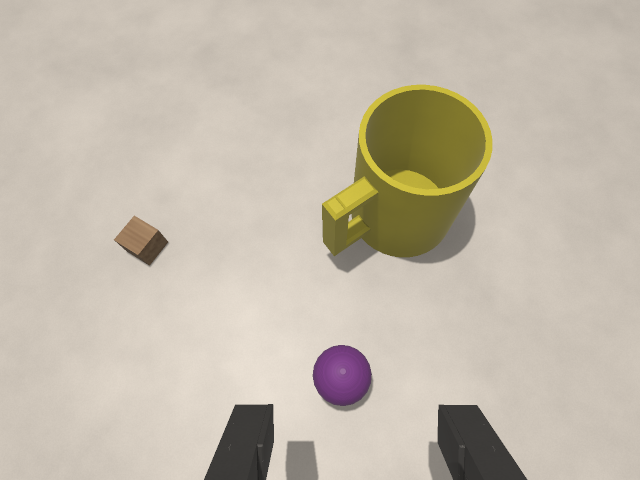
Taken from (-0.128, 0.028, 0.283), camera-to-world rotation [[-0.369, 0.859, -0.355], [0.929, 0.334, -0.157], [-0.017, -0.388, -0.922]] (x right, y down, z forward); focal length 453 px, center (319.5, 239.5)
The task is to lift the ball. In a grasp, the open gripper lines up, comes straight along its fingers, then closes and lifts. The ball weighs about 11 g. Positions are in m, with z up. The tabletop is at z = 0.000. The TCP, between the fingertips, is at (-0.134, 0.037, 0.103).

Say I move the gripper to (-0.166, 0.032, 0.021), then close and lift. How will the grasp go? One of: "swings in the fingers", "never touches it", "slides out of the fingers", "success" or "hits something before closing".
success

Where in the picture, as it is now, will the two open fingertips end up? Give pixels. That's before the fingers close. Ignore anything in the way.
(305, 365) and (412, 365)
